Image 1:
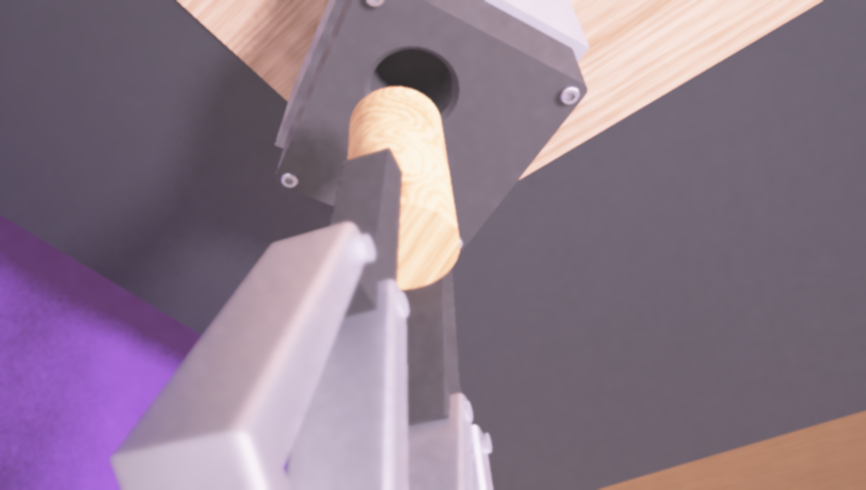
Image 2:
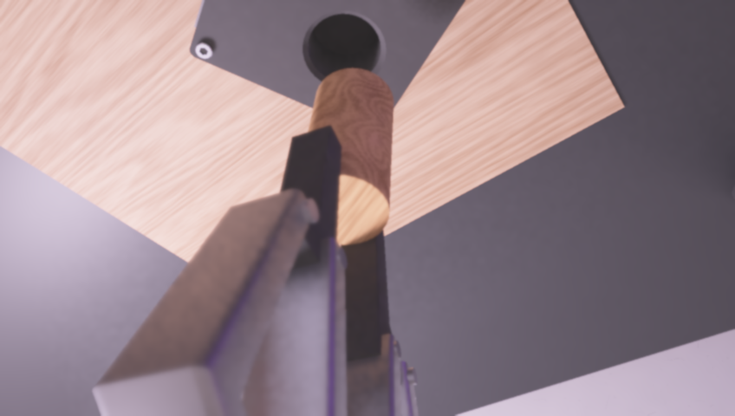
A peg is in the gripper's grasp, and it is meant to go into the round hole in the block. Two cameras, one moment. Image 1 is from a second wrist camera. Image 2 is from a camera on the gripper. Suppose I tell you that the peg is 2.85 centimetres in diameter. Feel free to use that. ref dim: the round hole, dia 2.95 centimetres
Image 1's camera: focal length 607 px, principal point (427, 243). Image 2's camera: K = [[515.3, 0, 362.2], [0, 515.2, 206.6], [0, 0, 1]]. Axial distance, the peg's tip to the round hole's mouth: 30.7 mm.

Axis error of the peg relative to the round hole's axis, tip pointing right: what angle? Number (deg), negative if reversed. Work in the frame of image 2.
4
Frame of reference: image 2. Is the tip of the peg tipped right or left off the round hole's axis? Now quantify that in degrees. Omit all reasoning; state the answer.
right, 4°
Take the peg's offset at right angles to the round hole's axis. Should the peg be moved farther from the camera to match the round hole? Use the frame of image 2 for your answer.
No
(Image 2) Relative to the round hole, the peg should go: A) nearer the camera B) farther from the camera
A
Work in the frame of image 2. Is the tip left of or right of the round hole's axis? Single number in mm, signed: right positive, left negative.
4.7
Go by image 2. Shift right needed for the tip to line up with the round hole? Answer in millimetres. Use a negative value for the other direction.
-4.7
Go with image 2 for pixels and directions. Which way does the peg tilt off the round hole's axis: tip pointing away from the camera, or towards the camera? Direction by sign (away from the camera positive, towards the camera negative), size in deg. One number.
-2
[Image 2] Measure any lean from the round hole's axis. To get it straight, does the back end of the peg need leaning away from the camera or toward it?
Toward the camera
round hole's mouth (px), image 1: (412, 90)
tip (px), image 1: (395, 128)
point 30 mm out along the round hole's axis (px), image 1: (410, 139)
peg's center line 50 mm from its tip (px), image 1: (401, 235)
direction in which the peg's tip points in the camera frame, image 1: [-0.07, -0.67, 0.74]
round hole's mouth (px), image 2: (344, 51)
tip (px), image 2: (354, 103)
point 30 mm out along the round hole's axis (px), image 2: (342, 91)
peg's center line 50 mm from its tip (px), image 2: (341, 199)
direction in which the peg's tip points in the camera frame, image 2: [0.07, -0.71, 0.70]
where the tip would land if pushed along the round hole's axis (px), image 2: (355, 61)
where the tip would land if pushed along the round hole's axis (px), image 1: (399, 79)
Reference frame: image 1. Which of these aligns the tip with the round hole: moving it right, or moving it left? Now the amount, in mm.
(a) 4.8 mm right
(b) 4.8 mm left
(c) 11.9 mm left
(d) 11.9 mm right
a
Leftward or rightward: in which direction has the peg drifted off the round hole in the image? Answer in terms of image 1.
Leftward
